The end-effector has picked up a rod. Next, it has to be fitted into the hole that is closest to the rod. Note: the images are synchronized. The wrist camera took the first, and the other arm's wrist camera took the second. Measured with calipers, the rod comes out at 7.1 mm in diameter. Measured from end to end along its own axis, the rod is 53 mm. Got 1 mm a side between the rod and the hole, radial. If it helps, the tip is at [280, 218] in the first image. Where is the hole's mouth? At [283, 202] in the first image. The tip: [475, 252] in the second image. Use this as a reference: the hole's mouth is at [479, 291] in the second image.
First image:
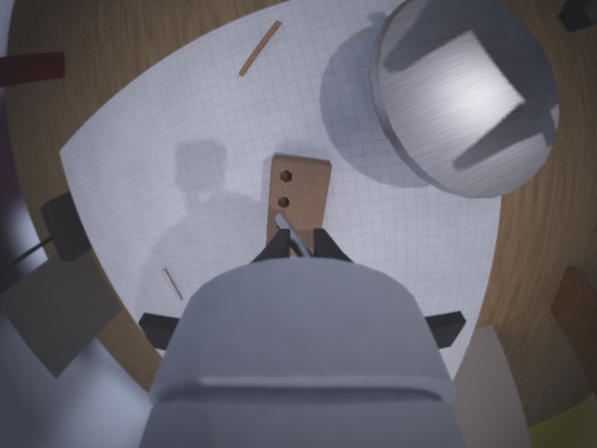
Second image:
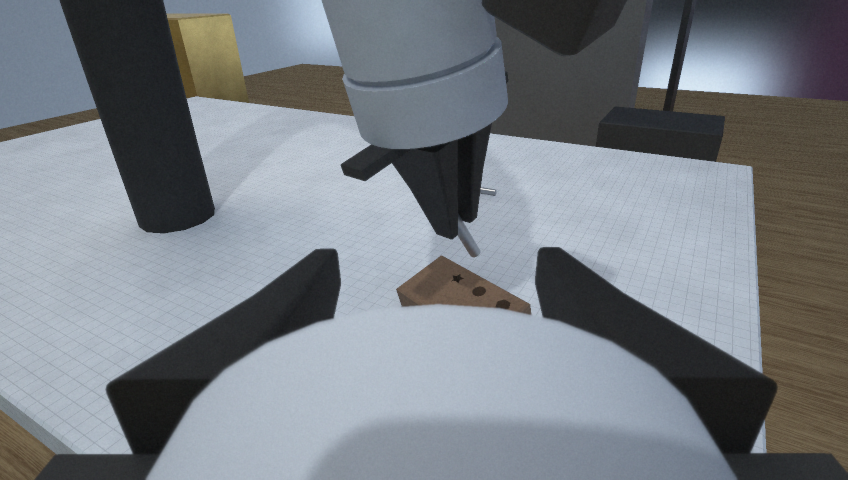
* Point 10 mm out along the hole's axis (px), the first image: [282, 207]
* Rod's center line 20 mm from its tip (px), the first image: [289, 232]
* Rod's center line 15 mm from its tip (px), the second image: [466, 238]
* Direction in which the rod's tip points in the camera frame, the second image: [0.40, 0.56, 0.73]
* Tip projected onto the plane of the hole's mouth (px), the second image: [482, 293]
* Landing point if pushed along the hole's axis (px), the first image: [284, 198]
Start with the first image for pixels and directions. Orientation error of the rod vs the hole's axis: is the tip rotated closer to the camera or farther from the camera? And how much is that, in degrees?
4° farther
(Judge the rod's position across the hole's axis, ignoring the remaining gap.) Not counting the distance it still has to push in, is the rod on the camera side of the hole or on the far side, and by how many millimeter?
On the camera side, 3.5 mm.
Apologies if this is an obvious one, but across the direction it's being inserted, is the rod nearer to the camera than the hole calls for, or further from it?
nearer
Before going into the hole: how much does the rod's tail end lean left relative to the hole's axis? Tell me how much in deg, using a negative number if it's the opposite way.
-19
